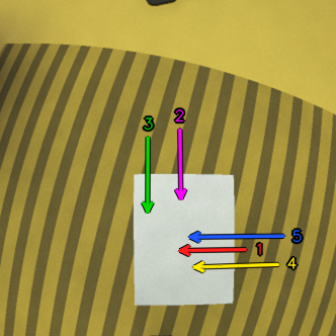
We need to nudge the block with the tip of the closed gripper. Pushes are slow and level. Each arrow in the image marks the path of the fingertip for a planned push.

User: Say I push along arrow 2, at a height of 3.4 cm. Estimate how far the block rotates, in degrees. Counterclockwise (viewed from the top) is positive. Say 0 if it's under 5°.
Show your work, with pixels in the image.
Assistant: The push goes from [179, 129] to [180, 198].
In the image, it goes mostly down.
The center of mass is at [179, 237].
The push's line passes through the center of mass.
Pushing down, through the center of mass, slides it with almost no turn.
Answer: 0
